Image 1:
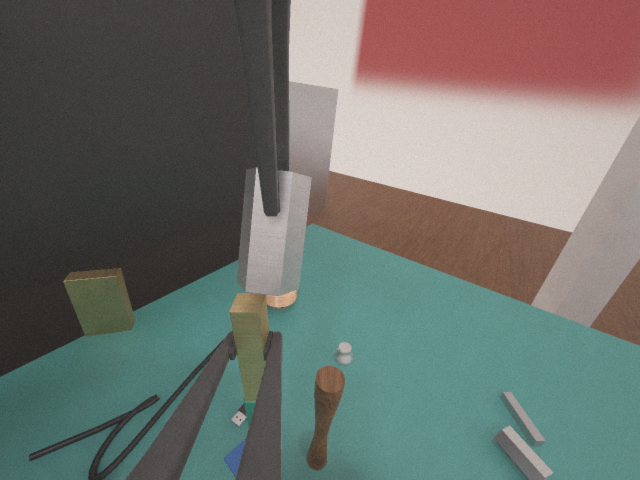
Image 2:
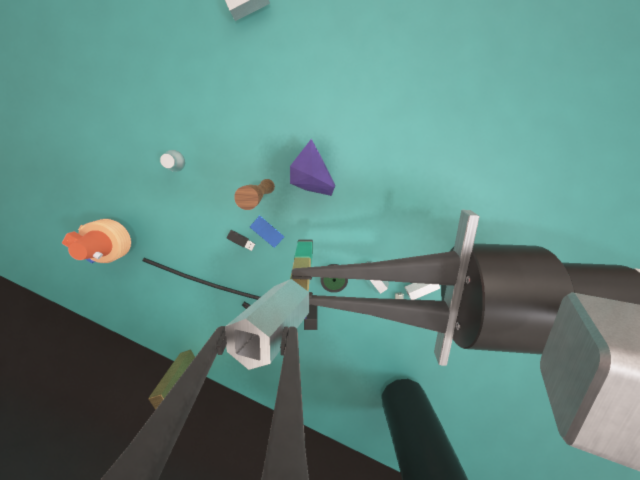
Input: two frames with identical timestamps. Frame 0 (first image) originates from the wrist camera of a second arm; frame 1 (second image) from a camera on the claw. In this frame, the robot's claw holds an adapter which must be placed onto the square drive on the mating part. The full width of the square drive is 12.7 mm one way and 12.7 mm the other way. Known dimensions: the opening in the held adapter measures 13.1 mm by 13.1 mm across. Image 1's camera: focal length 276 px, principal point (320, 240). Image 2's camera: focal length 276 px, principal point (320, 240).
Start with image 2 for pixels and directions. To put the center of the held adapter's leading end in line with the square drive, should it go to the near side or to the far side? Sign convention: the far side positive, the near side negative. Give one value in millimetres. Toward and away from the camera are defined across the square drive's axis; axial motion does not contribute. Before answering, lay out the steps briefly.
Image 2: leading end at (291, 299), square drive at (296, 303)
Image 1: leading end at (267, 285), square drive at (248, 302)
Let g be the gap along the axis, d the offset away from image 2's camera, and s the offset to the right in image 2
s ≈ -3.4 mm
In image 2 it looks -2.4 mm out along the axis: 0.57 g + 0.82 d + 0.01 s = -2.4
In image 1 it looks 8.6 mm across the axis (right is positive): -0.88 d - 0.48 s = 8.6
Solving: g = 7.2 mm, d = -7.9 mm
=> 7.9

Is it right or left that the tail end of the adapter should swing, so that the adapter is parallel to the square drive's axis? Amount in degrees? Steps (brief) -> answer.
Leading end at (291, 299)
30 mm back along its center line: (266, 325)
If it were straight, that would be at (285, 333)
The difference has a component of 20.3 px left
At about 2.03 px/mm, that's 20.3 / 2.03 = 10.0 mm
Its tail end leans asin(10.0 / 30) = 19° that way, so its leading end points right
=> 19° right

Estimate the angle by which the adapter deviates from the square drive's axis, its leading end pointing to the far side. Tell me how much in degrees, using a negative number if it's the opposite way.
3
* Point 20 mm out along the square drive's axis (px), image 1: (242, 261)
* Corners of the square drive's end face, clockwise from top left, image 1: (237, 293), (266, 293), (260, 312), (228, 312)
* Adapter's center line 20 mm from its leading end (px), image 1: (272, 238)
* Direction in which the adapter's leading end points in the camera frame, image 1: [-0.12, 0.99, 0.12]
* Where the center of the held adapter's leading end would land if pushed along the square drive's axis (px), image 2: (292, 292)
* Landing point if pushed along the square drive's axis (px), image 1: (269, 299)

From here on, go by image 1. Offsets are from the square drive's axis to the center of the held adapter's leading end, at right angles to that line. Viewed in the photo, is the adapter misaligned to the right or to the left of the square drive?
Right
